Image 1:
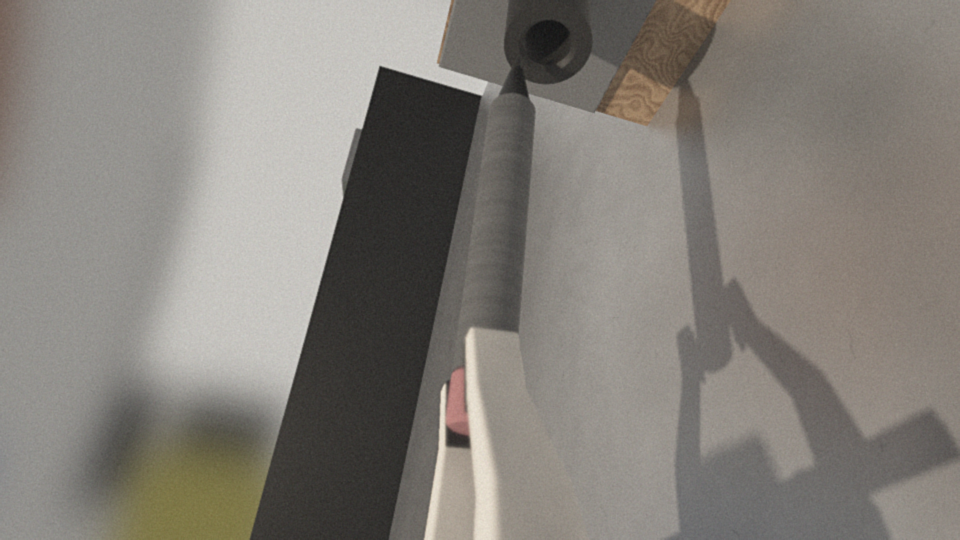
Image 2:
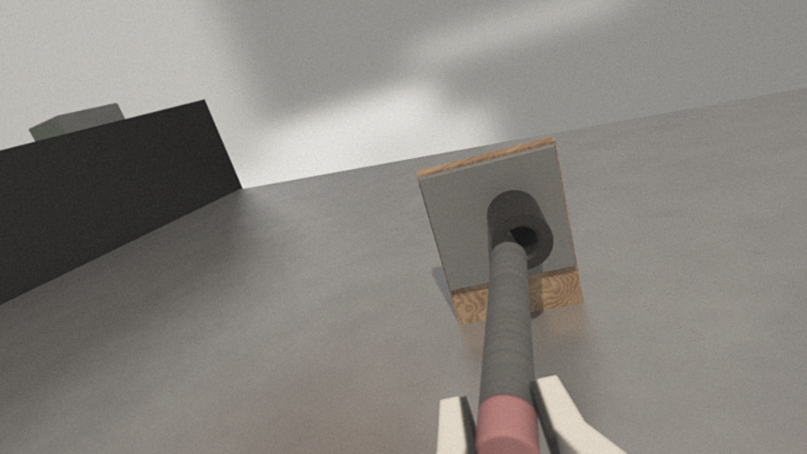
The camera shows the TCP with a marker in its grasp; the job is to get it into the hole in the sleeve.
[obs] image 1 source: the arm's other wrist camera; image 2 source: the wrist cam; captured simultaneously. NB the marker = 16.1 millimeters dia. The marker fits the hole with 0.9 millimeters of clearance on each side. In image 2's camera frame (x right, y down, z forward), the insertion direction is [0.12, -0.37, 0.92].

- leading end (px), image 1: (518, 58)
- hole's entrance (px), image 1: (547, 45)
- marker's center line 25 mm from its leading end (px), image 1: (512, 106)
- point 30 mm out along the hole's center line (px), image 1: (546, 94)
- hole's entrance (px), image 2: (522, 243)
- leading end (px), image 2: (508, 233)
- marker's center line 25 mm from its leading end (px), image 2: (508, 254)
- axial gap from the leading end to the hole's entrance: 5 mm
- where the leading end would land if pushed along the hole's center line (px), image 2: (507, 229)
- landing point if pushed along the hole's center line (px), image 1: (518, 51)

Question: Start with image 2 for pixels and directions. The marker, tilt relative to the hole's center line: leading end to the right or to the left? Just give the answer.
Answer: right

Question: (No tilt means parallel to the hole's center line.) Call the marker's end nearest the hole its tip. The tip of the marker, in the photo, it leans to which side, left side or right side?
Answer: right

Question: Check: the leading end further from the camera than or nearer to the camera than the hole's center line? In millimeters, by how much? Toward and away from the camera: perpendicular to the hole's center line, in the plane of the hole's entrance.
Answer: 10 mm nearer

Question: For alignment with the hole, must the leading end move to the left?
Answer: no

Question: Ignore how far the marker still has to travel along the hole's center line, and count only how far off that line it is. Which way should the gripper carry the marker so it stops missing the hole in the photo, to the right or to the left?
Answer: It should carry it to the right.

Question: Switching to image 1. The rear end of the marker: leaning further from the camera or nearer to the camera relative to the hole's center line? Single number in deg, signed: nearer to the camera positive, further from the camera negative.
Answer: -6
